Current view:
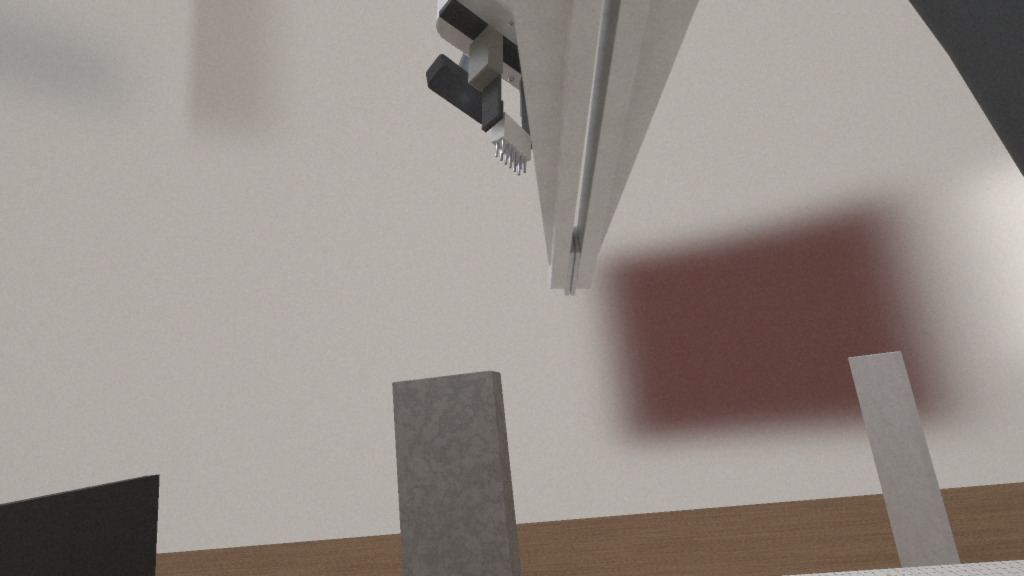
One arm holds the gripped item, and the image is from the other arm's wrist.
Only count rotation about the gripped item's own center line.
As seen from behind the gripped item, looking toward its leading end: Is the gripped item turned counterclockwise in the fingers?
Yes
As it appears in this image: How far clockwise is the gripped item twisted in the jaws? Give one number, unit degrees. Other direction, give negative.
12
